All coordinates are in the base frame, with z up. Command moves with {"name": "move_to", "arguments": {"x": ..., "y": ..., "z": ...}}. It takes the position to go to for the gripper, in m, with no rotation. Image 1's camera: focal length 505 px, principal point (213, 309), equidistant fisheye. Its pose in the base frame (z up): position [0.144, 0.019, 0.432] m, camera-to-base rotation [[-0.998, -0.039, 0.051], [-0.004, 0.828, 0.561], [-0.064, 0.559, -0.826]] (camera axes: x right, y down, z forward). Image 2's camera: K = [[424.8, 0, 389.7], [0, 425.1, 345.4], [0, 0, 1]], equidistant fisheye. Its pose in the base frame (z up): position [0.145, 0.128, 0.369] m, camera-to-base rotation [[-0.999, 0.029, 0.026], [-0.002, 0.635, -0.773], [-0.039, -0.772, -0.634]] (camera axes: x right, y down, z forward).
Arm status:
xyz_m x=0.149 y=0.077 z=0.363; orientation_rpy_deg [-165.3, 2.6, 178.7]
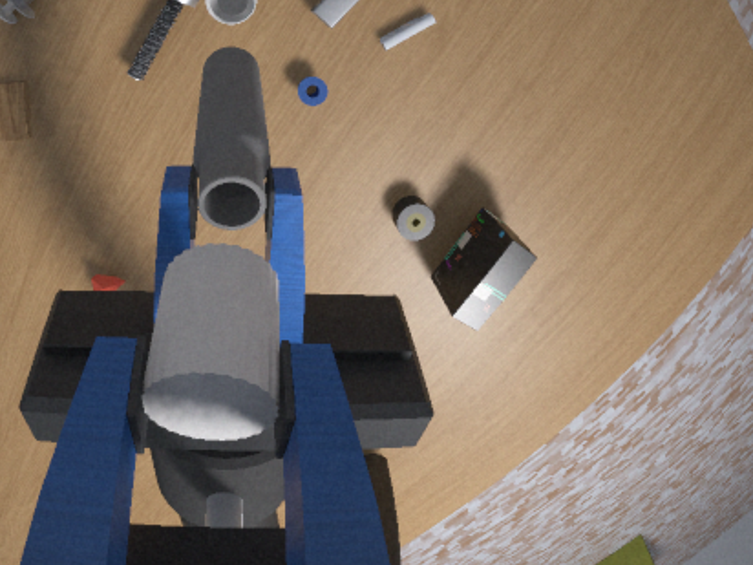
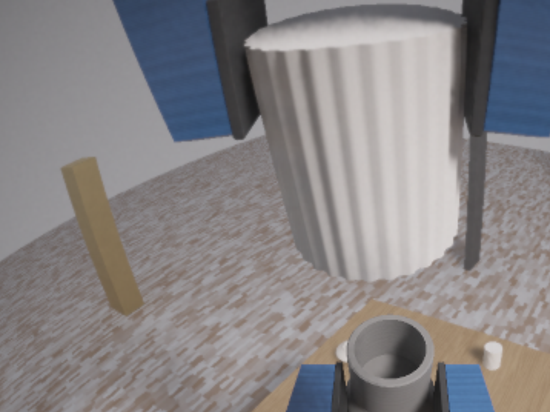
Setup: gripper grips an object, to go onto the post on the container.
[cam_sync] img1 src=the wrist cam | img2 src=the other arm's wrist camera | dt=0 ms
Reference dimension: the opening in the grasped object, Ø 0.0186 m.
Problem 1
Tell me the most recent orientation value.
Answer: [-165.3, 2.6, 178.7]
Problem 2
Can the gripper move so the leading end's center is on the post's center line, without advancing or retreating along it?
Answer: {"name": "move_to", "arguments": {"x": 0.147, "y": 0.079, "z": 0.362}}
